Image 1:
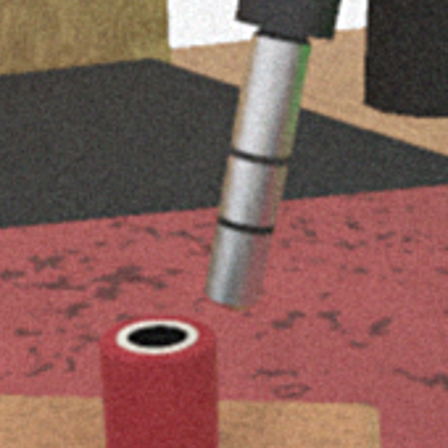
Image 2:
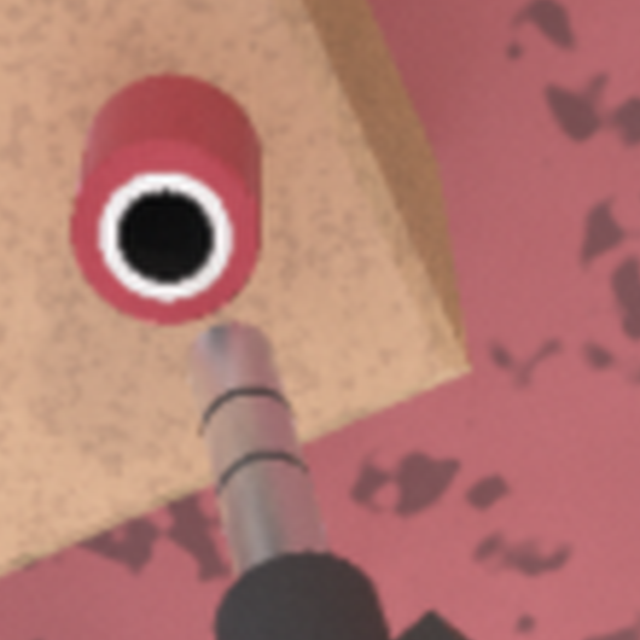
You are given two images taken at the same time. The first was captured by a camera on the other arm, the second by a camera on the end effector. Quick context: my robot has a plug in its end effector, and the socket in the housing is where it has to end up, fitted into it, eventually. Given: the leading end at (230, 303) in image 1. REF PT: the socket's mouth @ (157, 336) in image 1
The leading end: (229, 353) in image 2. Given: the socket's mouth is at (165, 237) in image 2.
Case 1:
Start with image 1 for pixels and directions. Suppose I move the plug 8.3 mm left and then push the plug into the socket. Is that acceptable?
No. Tilt the plug's tail end 12° left and 3° towards the camera, pivoting on its leading end. Then make that move, and guide it straight in.
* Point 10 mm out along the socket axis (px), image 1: (153, 252)
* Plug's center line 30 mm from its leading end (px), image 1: (283, 29)
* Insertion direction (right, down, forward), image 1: [0.02, 0.91, 0.42]
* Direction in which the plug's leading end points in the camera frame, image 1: [-0.18, 0.92, 0.36]
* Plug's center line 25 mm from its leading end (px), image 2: (284, 569)
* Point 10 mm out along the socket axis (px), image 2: (160, 294)
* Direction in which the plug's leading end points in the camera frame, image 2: [-0.15, -0.72, 0.68]
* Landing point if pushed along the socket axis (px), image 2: (230, 331)
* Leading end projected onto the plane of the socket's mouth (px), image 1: (230, 334)
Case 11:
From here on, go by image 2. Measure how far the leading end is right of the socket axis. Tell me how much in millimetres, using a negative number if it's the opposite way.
5.0
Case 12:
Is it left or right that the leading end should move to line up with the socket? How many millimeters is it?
Left, 5.0 mm
